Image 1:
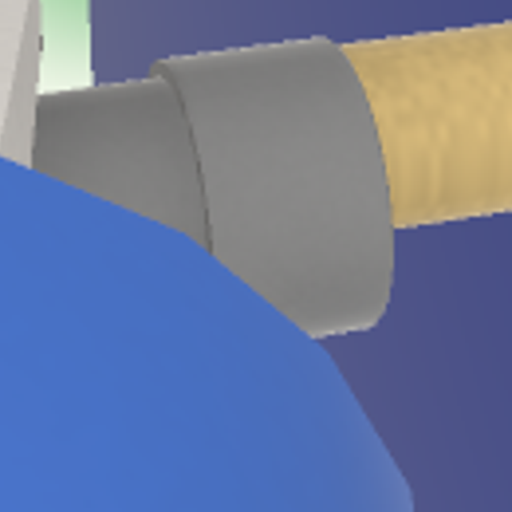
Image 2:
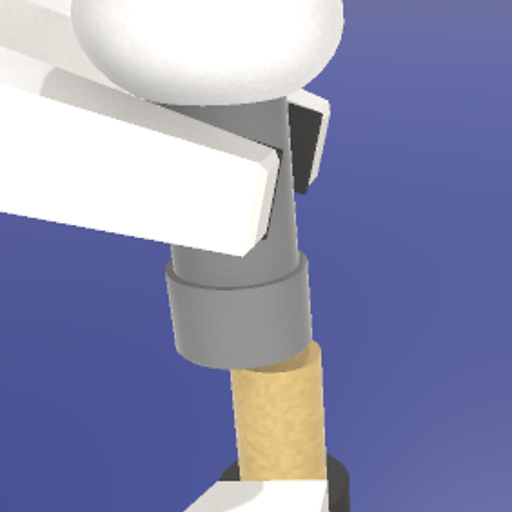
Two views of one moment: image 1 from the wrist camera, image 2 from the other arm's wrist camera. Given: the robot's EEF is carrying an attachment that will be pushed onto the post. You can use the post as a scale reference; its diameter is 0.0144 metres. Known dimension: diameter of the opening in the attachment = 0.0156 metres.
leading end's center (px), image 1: (344, 179)
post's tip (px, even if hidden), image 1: (343, 139)
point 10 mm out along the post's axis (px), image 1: (217, 158)
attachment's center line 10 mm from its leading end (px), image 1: (213, 200)
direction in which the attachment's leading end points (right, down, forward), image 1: [0.96, -0.10, 0.25]
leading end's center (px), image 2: (244, 340)
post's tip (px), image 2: (275, 352)
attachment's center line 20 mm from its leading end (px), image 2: (231, 217)
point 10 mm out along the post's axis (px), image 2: (270, 293)
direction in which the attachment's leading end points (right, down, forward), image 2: [0.00, 0.86, 0.50]
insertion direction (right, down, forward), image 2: [-0.02, 0.86, 0.50]
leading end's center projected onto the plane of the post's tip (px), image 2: (245, 349)
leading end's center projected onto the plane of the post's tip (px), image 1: (364, 176)
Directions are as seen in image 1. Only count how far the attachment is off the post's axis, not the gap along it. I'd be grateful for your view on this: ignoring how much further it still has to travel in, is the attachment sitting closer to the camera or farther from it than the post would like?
closer
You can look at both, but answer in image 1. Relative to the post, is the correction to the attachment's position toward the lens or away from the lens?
Away from the lens
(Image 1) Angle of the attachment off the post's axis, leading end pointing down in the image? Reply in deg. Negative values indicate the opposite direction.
0
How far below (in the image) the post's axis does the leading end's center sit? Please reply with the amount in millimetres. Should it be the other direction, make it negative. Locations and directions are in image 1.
+3
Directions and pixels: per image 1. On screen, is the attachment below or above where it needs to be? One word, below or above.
below
